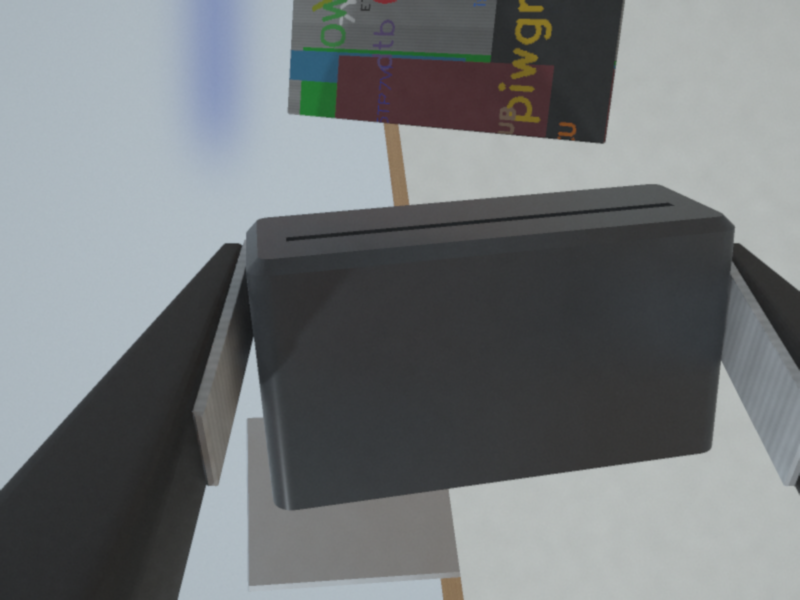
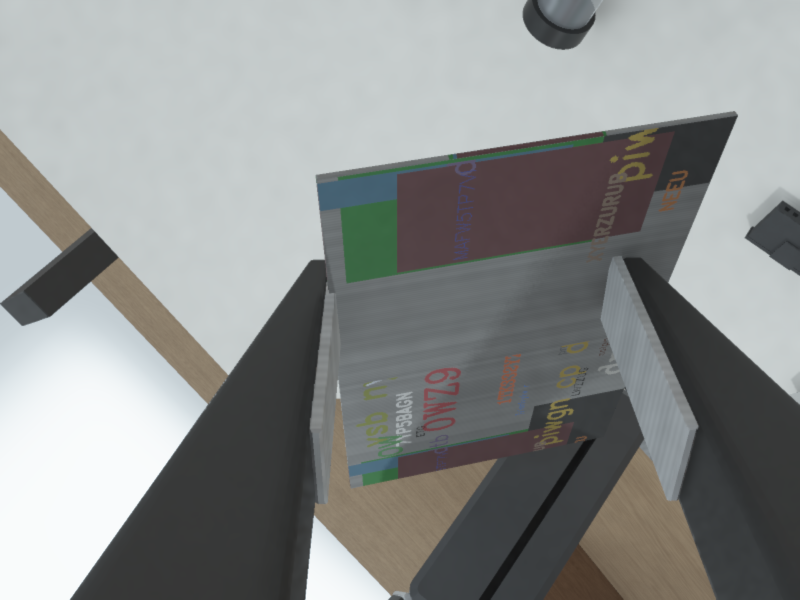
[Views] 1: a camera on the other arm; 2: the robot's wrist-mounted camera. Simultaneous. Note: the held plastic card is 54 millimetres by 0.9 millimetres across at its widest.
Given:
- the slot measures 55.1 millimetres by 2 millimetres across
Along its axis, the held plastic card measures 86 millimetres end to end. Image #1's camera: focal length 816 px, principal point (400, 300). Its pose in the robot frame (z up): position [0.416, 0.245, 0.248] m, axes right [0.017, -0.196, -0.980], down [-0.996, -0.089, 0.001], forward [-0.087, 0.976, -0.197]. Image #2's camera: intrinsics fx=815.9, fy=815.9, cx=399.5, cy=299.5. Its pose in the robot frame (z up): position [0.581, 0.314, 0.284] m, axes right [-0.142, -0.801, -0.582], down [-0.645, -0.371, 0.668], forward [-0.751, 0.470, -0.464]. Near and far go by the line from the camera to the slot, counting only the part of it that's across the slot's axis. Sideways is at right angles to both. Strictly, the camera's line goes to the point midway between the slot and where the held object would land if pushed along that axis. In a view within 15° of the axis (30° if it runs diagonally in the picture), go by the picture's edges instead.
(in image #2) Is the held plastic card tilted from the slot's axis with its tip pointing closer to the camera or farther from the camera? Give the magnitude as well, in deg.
closer, 9°

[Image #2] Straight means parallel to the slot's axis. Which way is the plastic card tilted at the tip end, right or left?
Right

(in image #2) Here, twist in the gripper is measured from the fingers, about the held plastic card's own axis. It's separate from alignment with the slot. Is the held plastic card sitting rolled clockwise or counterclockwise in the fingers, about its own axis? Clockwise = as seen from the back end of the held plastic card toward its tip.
counterclockwise

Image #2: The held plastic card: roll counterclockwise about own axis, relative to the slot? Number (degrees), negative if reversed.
-41

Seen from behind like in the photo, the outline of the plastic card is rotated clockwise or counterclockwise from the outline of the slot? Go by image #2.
clockwise
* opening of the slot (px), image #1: (485, 221)
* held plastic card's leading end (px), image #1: (430, 127)
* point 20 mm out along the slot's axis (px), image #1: (484, 71)
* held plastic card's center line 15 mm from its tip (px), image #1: (439, 23)
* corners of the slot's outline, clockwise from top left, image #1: (288, 237), (665, 202), (672, 206), (289, 241)
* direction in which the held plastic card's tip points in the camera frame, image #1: [-0.08, 0.97, 0.22]
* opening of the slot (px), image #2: (548, 503)
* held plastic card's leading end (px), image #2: (479, 460)
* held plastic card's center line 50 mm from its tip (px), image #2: (504, 317)
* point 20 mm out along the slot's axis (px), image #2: (565, 480)
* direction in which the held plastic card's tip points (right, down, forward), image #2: [0.00, 0.61, 0.79]
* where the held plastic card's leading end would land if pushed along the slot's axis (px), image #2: (474, 474)
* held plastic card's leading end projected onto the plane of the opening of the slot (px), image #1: (432, 196)

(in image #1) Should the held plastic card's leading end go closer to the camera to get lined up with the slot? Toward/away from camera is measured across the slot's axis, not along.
yes

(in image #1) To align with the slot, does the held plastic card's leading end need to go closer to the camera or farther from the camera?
closer
